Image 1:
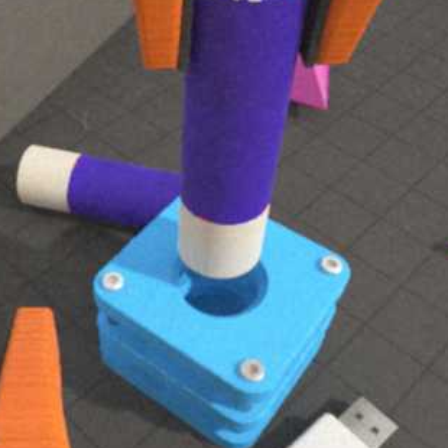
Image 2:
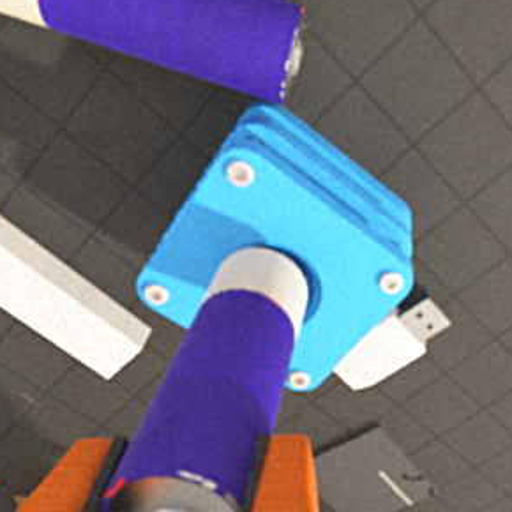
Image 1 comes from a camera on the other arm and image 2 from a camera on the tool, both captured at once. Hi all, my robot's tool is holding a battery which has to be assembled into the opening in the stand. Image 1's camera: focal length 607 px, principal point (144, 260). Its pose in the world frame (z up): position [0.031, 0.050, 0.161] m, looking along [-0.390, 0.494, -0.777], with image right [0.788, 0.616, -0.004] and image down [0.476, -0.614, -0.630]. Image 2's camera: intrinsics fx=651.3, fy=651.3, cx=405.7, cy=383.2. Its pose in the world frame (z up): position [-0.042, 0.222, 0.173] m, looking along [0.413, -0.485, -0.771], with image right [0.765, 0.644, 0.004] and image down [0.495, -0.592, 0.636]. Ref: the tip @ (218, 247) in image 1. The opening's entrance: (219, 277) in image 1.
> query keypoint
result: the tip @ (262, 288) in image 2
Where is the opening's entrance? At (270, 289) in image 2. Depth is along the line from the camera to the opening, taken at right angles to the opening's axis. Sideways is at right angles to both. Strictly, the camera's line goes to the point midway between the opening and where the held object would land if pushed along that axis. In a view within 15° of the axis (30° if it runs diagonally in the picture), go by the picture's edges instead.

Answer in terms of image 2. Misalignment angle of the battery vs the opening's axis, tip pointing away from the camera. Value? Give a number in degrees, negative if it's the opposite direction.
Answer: 2

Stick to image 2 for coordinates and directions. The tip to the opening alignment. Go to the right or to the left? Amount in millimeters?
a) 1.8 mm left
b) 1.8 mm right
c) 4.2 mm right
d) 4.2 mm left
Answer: b

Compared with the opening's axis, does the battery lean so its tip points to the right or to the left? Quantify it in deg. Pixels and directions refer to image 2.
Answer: Right, 1°

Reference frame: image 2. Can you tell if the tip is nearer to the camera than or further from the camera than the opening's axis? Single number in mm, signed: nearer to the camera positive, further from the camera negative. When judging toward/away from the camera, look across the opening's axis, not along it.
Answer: 3.9

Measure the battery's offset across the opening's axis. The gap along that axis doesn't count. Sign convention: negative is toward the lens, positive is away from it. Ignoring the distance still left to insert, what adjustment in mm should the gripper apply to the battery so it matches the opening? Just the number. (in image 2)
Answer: 3.9

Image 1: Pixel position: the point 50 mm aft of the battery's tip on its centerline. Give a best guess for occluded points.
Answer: (238, 74)

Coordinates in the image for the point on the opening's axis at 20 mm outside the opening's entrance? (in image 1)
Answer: (226, 226)

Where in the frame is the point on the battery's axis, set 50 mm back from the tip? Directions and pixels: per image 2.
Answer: (208, 432)

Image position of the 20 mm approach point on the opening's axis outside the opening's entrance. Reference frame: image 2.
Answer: (256, 336)

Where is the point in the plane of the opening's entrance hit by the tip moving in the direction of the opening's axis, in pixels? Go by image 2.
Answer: (266, 273)

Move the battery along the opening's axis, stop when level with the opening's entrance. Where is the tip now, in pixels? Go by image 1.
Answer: (216, 264)
